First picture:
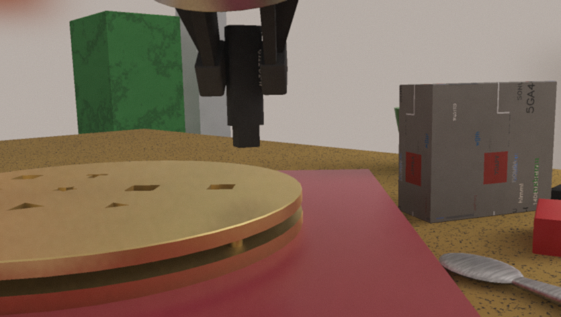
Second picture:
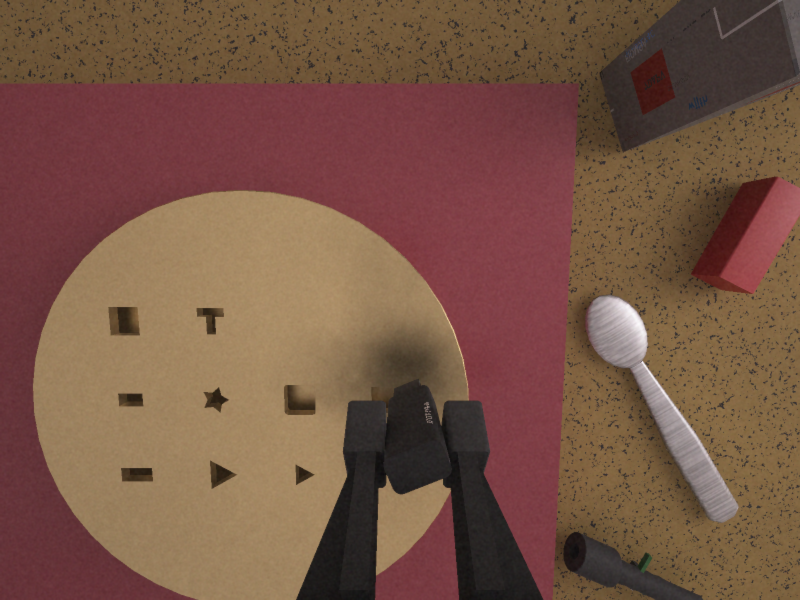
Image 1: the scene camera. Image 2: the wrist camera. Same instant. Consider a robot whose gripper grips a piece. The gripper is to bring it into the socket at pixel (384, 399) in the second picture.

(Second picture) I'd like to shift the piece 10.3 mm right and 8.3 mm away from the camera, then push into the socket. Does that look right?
Not yet. That move goes the wrong way. Roll the piece 22° clockwise, as seen from its back end. Shift the piece 10.3 mm left and 8.3 mm away from the camera. Then guide it straight in.
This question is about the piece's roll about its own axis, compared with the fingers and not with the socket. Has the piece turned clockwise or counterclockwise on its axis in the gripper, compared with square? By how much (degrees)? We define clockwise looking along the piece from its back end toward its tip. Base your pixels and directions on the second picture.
22° counterclockwise
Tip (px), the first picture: (246, 146)
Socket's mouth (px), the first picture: (221, 186)
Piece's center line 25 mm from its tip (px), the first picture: (244, 89)
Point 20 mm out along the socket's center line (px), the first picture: (219, 140)
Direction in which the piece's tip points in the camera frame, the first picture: [0.02, 0.99, 0.12]
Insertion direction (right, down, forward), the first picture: [0.02, 0.99, 0.14]
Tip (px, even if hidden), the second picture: (411, 394)
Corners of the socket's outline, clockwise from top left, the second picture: (370, 386), (397, 386), (397, 412), (371, 412)
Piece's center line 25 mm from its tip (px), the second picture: (413, 422)
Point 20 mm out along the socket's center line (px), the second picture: (382, 420)
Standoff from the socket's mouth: 16.2 mm
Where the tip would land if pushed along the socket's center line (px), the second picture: (410, 380)
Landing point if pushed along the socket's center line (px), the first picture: (247, 182)
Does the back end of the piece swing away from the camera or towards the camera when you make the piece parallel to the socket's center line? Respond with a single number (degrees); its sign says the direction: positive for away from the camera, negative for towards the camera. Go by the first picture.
-1
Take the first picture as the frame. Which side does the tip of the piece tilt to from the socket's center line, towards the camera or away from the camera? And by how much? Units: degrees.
1° towards
